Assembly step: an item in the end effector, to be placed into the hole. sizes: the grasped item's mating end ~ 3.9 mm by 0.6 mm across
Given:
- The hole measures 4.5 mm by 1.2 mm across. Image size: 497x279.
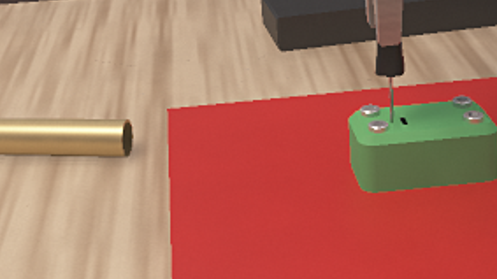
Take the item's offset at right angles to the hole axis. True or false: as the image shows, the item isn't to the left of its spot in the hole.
False
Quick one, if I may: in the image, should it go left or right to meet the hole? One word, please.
right
